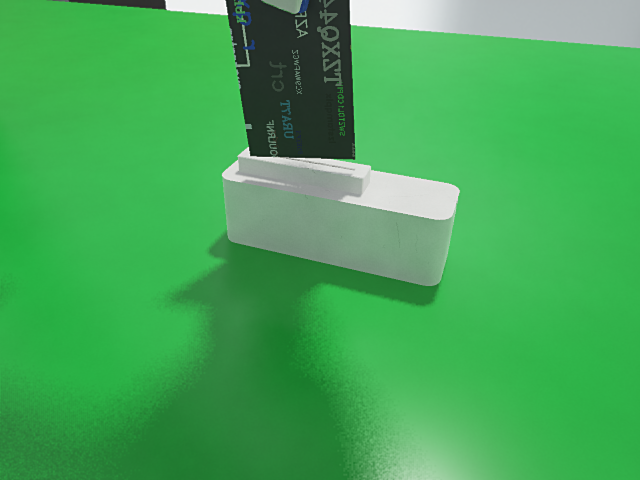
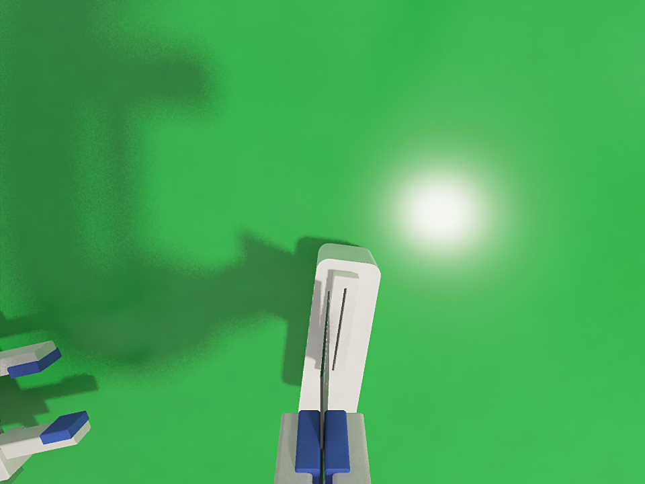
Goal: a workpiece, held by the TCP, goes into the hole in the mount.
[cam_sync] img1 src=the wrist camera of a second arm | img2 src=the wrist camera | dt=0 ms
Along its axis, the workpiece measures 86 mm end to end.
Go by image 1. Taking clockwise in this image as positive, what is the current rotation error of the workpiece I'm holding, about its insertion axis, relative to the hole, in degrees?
-7°

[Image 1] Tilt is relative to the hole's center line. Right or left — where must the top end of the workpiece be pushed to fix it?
It must be pushed to the right.

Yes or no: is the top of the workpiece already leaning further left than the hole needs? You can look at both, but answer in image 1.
yes

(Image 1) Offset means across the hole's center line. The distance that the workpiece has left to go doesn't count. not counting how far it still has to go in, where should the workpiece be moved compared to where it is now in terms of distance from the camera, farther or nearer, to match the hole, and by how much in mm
farther, 6 mm

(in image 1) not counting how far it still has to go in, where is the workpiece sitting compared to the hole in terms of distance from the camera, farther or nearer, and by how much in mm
nearer, 6 mm

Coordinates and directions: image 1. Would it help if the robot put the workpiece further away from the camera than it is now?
Yes

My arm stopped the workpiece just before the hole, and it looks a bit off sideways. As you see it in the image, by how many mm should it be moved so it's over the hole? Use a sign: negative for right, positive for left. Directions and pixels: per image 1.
-1 mm

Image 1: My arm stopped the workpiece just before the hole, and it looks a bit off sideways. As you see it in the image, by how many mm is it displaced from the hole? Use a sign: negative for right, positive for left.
+1 mm
